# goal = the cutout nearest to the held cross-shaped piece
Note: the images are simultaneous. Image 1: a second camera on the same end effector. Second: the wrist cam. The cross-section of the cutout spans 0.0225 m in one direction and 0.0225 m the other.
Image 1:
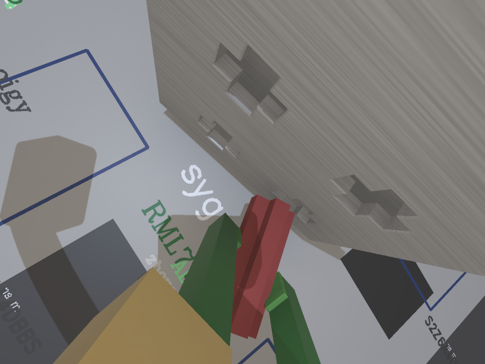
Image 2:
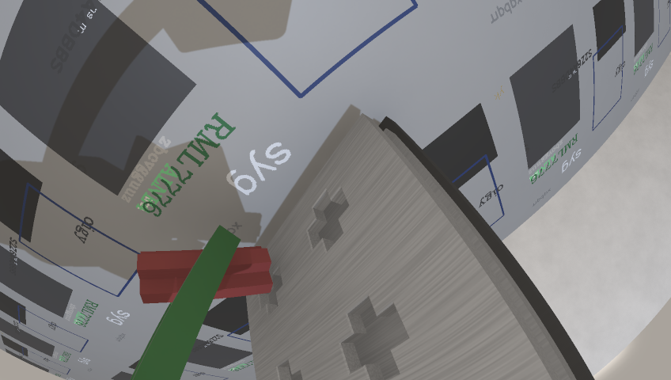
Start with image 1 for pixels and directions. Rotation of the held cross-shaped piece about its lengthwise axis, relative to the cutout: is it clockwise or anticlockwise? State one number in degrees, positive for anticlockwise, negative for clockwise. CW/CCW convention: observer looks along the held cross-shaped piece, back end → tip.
0.0

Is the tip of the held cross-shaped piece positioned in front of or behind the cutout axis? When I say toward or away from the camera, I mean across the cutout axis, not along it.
Behind

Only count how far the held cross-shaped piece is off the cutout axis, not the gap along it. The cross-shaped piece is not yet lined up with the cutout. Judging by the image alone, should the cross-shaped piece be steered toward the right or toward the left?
Toward the right

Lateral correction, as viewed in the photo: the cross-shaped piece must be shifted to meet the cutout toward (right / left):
Right

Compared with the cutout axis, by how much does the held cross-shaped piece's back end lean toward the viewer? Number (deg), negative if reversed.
4.3

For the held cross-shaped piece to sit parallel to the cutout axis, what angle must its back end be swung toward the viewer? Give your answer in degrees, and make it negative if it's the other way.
-4.3

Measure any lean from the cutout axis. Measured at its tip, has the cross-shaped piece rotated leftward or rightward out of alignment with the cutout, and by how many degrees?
Leftward, 18.0°
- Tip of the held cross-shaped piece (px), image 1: [273, 205]
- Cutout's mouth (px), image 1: [294, 207]
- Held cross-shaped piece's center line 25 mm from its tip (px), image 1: [254, 257]
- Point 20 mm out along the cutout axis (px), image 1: [267, 242]
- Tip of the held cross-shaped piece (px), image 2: [265, 268]
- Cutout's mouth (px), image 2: [269, 288]
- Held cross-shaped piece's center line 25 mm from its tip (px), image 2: [208, 273]
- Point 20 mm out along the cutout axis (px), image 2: [226, 280]
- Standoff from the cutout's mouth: 4.4 mm
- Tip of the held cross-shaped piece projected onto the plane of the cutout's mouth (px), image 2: [274, 270]
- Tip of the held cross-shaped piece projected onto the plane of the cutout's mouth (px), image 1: [278, 198]

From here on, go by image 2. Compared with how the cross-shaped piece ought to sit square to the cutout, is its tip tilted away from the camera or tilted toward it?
Toward it

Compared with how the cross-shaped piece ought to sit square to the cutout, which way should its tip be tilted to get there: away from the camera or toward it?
Away from the camera
